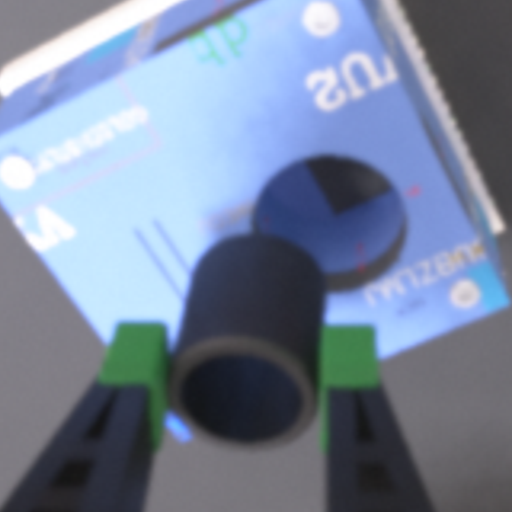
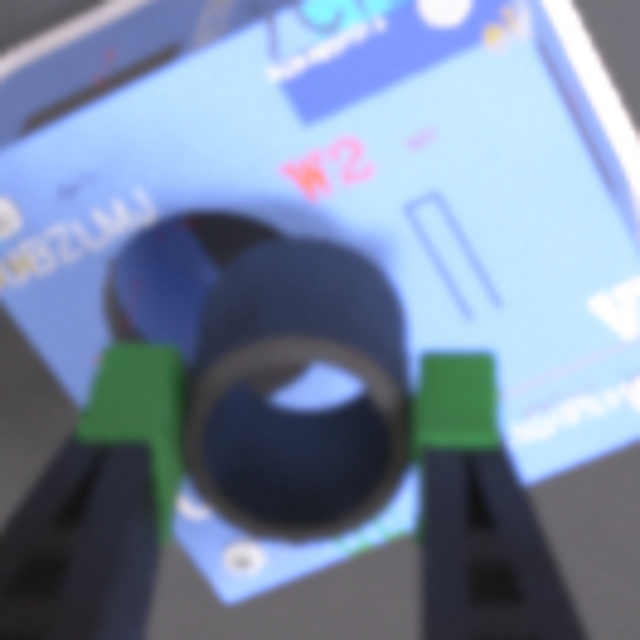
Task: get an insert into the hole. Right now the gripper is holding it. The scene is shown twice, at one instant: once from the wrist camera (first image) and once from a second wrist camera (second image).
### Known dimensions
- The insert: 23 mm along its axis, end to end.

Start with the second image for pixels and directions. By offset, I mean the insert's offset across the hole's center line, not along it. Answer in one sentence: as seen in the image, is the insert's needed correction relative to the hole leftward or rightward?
Its needed correction is leftward.
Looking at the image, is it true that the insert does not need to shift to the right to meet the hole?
Yes
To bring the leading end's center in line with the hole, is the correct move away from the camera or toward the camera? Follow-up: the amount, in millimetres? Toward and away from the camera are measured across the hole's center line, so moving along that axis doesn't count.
6.2 mm away
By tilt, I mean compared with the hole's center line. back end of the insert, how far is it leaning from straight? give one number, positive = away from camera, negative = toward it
-6.8°
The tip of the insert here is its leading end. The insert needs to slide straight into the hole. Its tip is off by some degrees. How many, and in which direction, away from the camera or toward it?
6.8 degrees, away from the camera.
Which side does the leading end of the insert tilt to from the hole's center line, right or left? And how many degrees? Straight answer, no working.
1.1° left
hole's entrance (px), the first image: (329, 227)
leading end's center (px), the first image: (259, 290)
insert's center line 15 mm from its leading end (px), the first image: (248, 357)
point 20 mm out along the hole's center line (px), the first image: (328, 295)
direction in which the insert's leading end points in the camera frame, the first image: [0.04, -0.64, 0.77]
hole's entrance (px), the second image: (217, 310)
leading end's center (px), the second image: (305, 333)
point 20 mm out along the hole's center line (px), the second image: (193, 418)
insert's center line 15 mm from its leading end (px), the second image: (300, 403)
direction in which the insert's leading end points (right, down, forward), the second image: [-0.04, -0.44, 0.90]
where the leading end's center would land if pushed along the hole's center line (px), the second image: (312, 275)
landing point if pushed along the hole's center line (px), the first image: (263, 251)
